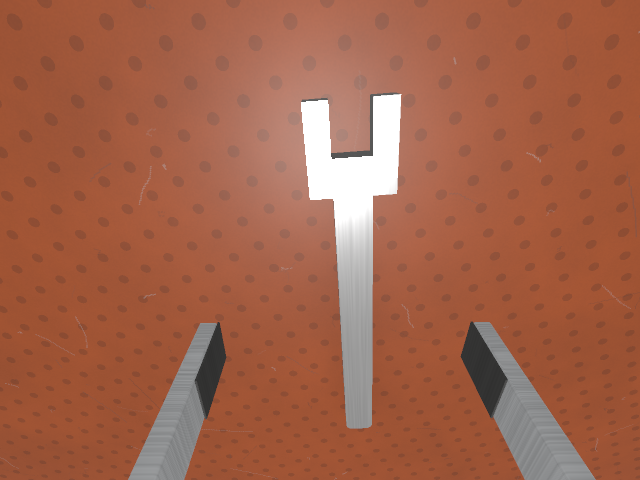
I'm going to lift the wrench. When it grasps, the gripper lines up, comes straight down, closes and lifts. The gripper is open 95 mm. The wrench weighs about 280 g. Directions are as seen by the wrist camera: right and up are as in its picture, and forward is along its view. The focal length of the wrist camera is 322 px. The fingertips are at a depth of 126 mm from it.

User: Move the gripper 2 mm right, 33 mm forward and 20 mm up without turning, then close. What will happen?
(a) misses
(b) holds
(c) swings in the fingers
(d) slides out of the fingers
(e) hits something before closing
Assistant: b

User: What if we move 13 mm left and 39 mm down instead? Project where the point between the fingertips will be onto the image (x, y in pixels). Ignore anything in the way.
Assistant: (310, 439)

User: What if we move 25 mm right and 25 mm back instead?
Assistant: (428, 364)
